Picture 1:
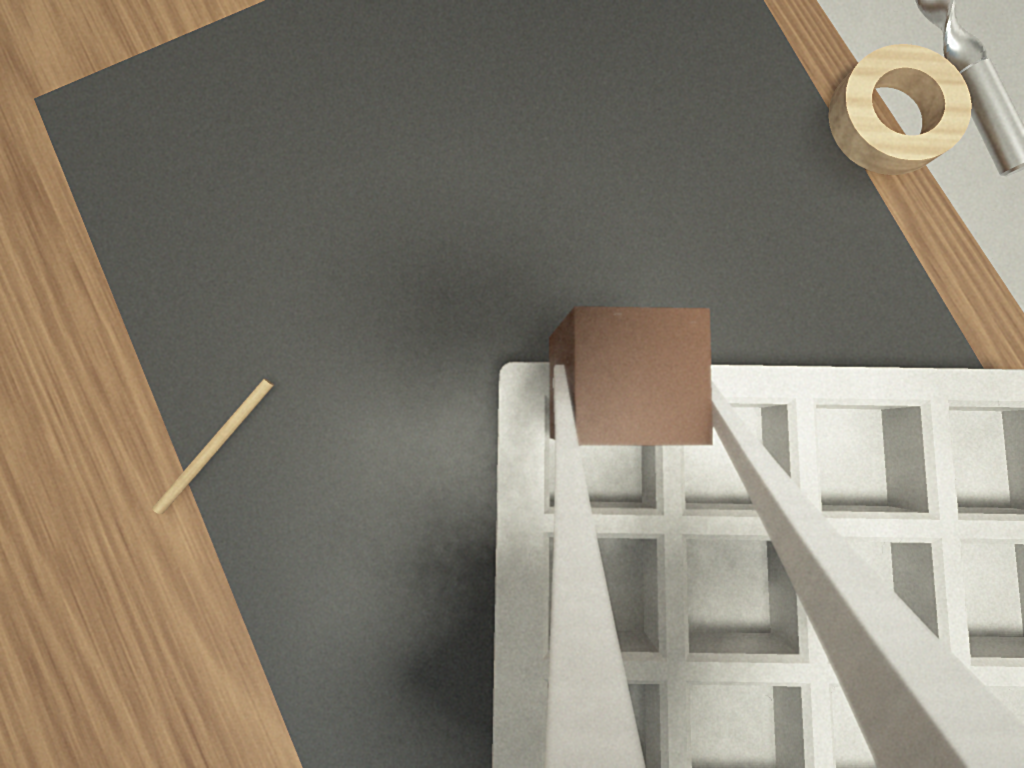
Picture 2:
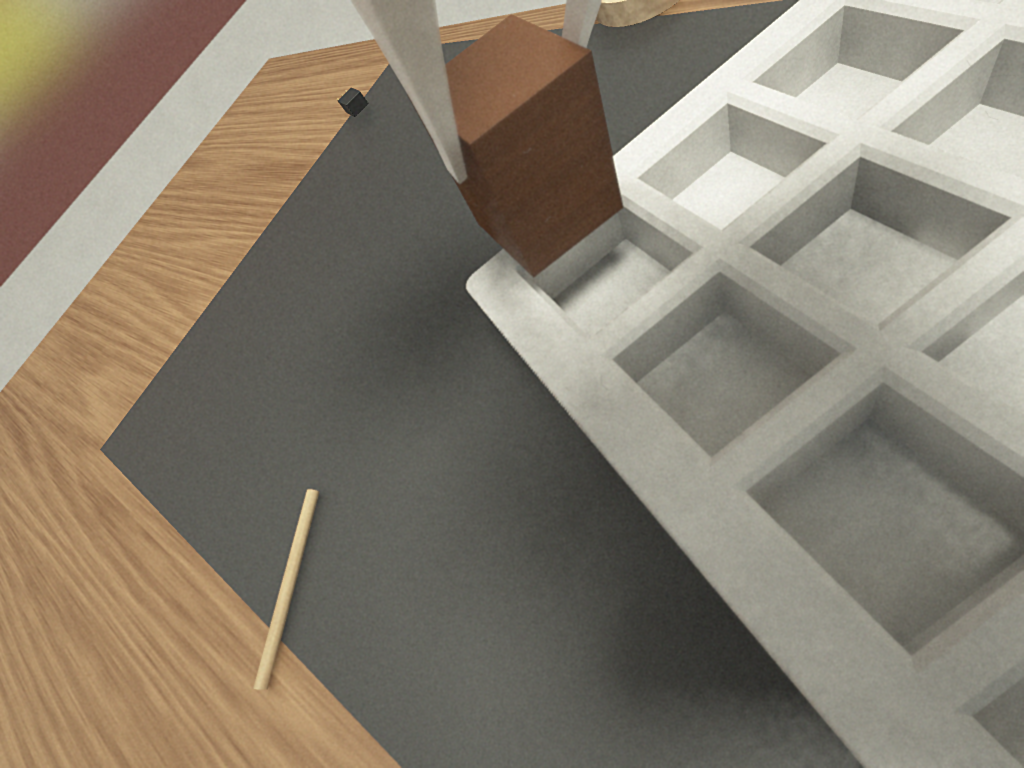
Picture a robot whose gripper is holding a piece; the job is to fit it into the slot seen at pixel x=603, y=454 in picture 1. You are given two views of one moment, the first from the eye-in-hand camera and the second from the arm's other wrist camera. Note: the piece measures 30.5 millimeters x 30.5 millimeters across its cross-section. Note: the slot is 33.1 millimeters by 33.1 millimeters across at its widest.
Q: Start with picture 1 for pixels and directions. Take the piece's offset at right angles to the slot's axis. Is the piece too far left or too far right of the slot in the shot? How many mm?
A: Left, 1.9 mm
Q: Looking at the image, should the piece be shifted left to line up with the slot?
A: No
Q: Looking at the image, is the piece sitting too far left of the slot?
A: Yes
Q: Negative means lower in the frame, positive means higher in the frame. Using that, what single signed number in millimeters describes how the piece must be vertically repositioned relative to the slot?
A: -20.0 mm
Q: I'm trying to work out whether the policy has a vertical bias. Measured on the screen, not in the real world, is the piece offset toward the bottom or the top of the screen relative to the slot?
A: Top
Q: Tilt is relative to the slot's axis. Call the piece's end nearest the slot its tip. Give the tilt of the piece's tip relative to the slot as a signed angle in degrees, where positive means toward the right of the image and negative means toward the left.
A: -3°
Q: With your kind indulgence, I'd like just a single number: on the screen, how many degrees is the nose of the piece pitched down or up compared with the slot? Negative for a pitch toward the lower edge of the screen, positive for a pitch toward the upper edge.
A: +3°
